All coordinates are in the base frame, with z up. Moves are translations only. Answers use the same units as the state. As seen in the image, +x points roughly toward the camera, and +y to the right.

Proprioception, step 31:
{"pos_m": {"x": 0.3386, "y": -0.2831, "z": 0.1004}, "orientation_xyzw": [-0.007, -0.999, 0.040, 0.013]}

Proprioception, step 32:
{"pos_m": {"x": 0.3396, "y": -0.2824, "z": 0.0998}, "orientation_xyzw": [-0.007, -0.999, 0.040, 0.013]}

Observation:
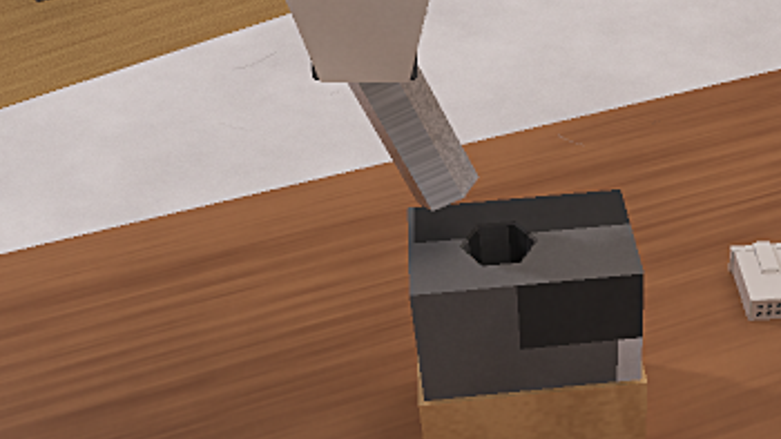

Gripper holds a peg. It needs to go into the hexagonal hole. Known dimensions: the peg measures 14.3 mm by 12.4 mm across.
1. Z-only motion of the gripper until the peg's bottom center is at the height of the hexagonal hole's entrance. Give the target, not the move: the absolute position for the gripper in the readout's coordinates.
{"x": 0.3396, "y": -0.2824, "z": 0.0873}

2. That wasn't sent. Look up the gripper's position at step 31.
{"x": 0.3386, "y": -0.2831, "z": 0.1004}

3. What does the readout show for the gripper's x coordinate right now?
0.3396
